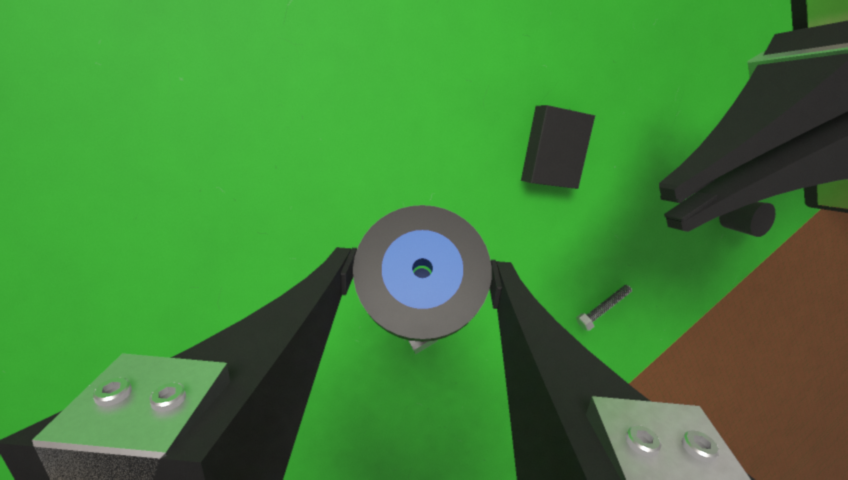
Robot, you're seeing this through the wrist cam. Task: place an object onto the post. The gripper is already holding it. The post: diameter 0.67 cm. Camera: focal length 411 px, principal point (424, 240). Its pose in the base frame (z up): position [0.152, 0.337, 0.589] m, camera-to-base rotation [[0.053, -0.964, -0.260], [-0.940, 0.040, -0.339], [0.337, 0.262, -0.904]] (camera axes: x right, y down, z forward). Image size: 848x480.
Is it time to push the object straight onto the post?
Yes. It's lined up and straight, so push it straight on.
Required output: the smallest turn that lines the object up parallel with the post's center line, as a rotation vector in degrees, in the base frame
[0, 0, 0]
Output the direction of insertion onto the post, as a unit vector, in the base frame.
[-0.57, -0.29, -0.77]
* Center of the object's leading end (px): (422, 275)
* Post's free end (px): (421, 276)
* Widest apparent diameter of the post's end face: 19 px
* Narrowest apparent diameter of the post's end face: 18 px
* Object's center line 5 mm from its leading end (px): (422, 271)
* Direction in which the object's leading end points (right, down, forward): [-0.02, 0.34, 0.94]
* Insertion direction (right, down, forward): [-0.02, 0.34, 0.94]
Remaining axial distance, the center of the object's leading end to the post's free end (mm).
Unclear from nearly end-on: roughly 0 to 6 mm. A look from the side would help.
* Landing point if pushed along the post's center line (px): (422, 276)
